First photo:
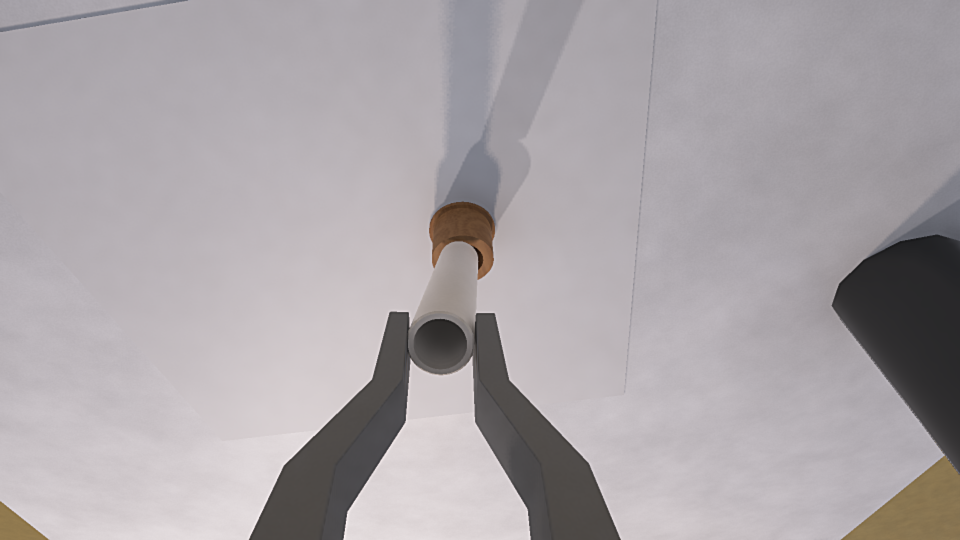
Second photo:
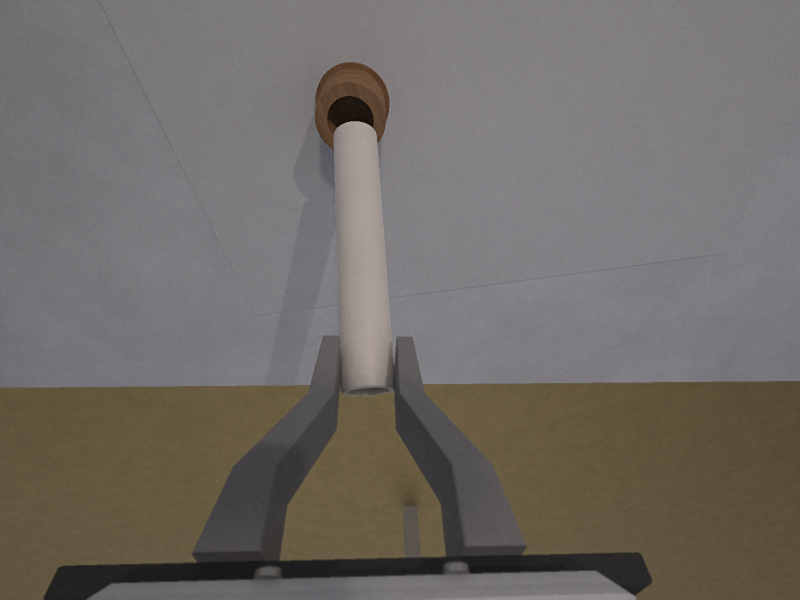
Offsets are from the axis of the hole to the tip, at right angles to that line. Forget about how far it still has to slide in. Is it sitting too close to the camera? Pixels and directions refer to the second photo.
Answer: No
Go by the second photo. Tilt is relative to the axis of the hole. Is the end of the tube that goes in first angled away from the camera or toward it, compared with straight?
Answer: toward
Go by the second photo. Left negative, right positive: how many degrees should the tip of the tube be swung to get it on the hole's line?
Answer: 7°
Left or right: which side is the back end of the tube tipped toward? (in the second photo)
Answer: Right
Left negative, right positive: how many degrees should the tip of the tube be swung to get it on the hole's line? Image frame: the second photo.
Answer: 7°
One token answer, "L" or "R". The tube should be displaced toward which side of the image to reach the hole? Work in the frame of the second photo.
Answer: L
